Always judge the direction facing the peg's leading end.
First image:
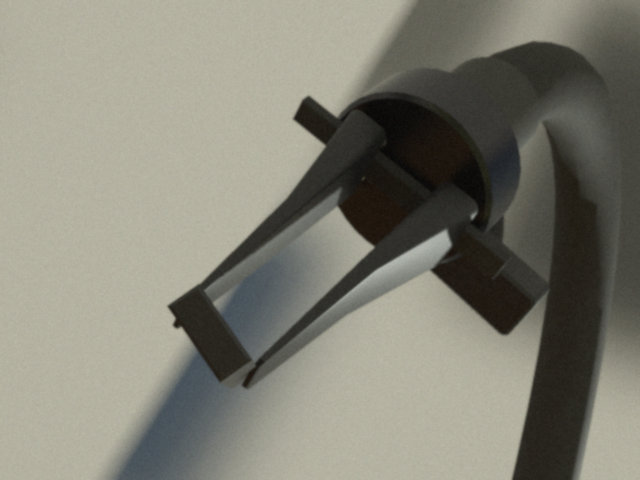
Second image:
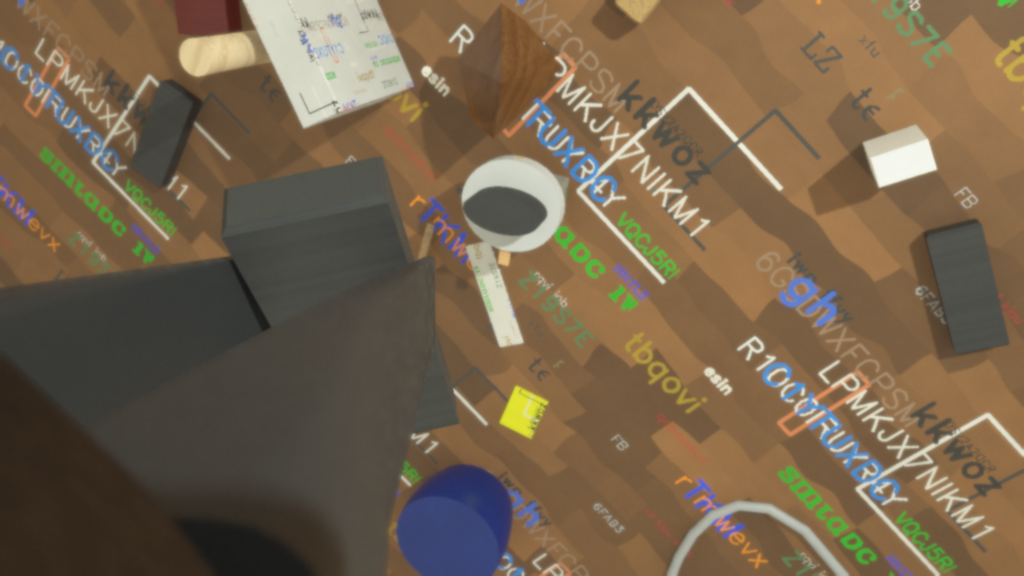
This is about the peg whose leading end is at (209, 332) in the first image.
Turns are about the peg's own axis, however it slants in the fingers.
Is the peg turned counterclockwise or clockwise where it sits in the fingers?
clockwise
